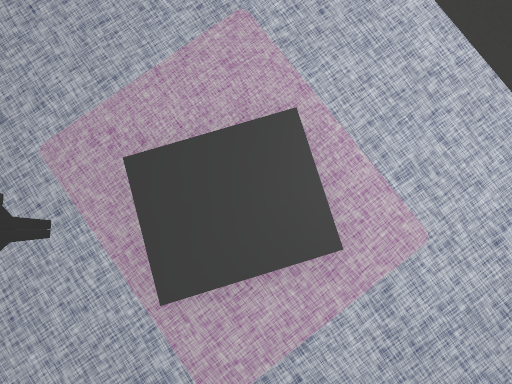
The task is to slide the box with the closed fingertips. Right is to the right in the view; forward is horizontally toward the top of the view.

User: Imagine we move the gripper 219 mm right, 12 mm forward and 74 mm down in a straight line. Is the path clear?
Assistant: No
